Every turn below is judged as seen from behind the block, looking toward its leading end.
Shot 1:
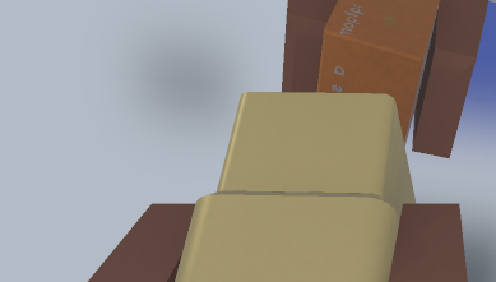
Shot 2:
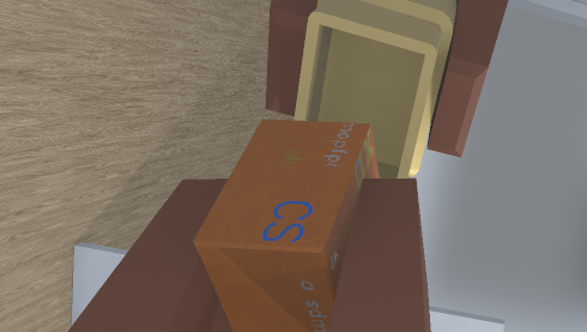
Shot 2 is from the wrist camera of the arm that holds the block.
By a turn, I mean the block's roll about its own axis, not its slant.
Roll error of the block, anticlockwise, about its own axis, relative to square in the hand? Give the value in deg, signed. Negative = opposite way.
1

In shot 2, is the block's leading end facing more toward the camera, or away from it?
Away

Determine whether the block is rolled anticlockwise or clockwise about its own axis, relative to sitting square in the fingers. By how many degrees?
Anticlockwise, 1°
